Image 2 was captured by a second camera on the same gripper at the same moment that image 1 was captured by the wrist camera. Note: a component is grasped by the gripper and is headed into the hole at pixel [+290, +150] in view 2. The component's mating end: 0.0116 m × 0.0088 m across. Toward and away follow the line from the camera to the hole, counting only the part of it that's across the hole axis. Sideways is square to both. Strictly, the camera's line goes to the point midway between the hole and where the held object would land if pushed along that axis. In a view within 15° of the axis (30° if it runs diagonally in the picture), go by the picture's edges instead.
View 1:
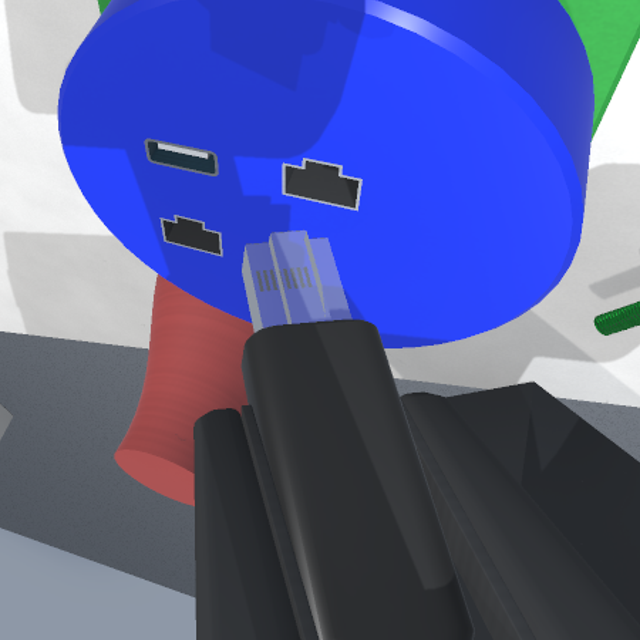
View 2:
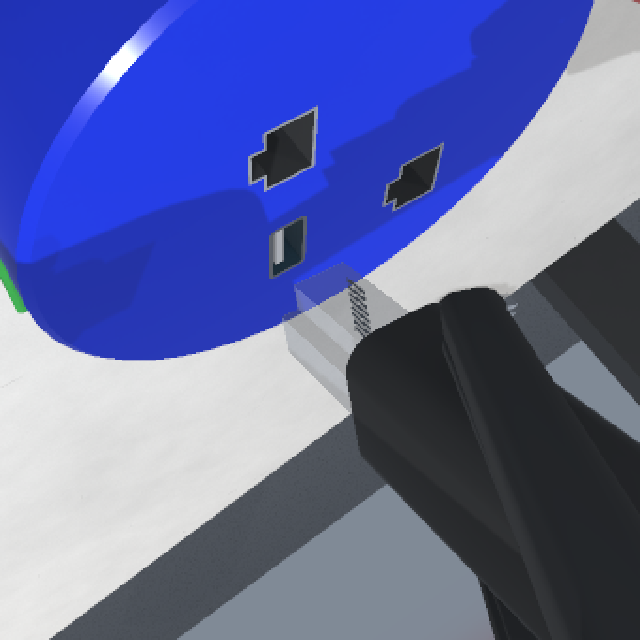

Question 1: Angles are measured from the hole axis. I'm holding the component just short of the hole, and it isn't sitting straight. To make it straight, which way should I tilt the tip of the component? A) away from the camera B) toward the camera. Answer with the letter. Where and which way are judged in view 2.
B

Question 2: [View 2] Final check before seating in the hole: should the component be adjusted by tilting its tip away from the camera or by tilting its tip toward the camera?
It should be adjusted by tilting its tip 26° toward the camera.

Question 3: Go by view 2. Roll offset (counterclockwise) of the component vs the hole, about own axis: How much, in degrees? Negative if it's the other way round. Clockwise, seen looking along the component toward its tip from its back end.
-6

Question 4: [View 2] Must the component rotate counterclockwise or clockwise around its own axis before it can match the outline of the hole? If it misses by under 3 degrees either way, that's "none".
Counterclockwise

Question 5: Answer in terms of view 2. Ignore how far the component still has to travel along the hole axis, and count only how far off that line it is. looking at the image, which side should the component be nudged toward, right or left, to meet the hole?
right

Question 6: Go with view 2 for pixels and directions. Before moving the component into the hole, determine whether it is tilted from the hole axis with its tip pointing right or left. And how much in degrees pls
10 degrees left

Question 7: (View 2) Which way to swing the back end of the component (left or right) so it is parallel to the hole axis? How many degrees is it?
10 degrees left
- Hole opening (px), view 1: [320, 186]
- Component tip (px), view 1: [283, 253]
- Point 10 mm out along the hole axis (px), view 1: [304, 231]
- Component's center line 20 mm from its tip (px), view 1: [315, 381]
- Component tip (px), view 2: [324, 313]
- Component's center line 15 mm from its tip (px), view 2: [403, 382]
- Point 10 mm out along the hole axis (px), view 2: [333, 206]
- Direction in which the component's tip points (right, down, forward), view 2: [-0.44, -0.33, 0.84]
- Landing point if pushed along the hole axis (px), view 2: [230, 182]
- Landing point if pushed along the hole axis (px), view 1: [321, 149]

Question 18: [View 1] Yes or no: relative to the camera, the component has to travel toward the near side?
No
